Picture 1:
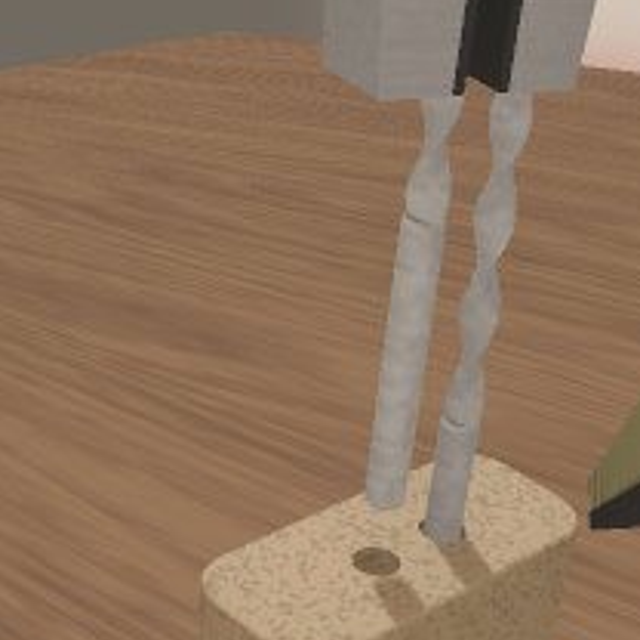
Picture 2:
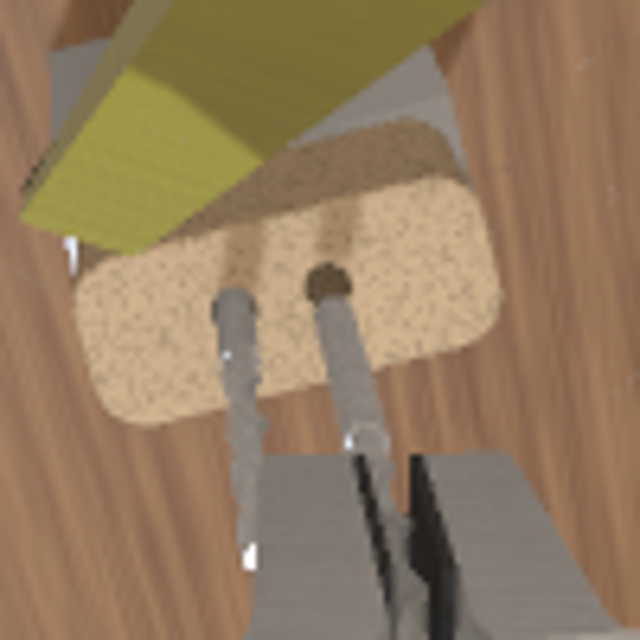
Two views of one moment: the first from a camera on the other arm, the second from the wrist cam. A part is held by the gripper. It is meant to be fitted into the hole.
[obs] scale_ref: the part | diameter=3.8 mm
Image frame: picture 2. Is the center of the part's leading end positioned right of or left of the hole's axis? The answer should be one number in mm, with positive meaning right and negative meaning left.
0.0
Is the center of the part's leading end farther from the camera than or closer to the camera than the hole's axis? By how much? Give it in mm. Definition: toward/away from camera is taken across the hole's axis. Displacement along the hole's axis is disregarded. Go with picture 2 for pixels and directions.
farther, 0.1 mm
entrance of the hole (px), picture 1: (376, 561)
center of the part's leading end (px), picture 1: (384, 501)
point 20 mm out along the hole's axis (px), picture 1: (402, 376)
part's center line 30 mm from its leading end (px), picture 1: (427, 199)
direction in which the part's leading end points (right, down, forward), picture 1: [-0.12, 0.79, 0.60]
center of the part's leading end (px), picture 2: (334, 313)
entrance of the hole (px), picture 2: (327, 286)
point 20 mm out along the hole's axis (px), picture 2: (348, 369)
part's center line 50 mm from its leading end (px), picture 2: (401, 582)
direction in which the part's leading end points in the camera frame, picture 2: [-0.06, -0.22, 0.97]
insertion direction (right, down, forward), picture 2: [-0.06, -0.22, 0.97]
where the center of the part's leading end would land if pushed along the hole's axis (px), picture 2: (327, 287)
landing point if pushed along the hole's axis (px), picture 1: (375, 561)
